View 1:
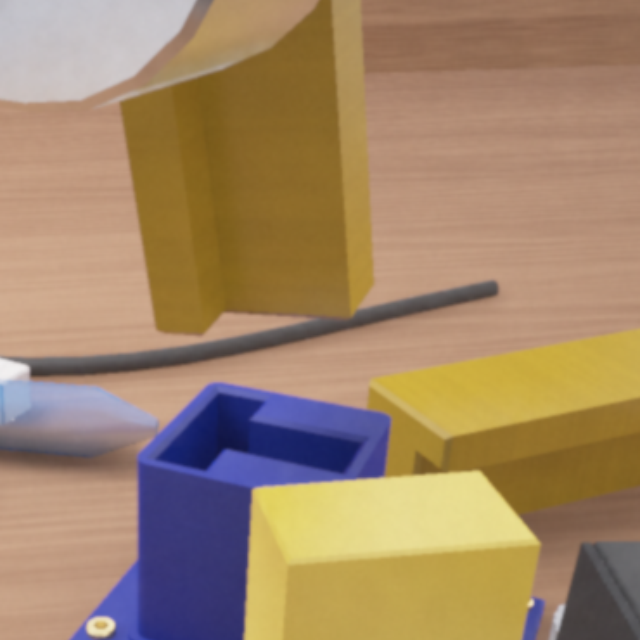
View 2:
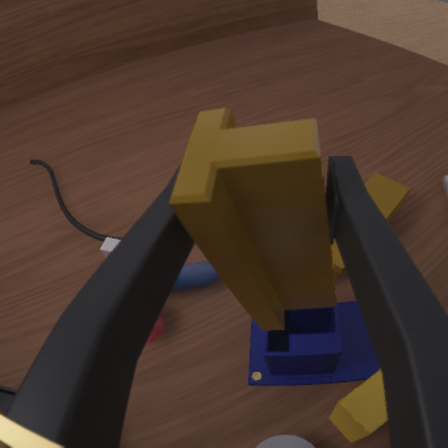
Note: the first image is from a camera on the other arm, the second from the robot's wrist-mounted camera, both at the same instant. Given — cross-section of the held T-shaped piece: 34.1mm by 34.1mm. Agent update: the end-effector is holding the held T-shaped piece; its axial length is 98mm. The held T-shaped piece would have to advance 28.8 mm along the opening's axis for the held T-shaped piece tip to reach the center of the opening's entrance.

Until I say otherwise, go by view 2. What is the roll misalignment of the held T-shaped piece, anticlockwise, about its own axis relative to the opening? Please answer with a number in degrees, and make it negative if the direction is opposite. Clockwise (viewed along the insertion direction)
-1.5
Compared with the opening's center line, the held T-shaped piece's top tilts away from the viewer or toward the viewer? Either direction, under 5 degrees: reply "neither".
Toward
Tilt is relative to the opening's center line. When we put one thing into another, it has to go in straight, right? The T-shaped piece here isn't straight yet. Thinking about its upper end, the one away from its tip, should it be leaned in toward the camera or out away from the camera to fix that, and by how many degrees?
Out away from the camera, 6.2 degrees.
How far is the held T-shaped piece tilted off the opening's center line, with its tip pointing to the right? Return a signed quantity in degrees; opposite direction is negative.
+6.6
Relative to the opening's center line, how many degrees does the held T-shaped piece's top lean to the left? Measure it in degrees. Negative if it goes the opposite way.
+6.6
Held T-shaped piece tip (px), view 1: (275, 301)
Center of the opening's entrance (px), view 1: (267, 436)
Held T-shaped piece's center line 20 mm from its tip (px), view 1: (265, 200)
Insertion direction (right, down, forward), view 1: [0.01, 0.88, 0.48]
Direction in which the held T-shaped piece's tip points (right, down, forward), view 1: [0.16, 0.84, 0.51]
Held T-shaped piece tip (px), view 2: (299, 296)
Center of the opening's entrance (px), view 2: (300, 320)
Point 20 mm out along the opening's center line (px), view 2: (300, 304)
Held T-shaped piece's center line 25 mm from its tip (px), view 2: (292, 274)
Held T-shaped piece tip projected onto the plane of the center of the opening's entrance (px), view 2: (300, 320)
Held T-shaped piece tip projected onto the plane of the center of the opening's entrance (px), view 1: (267, 436)
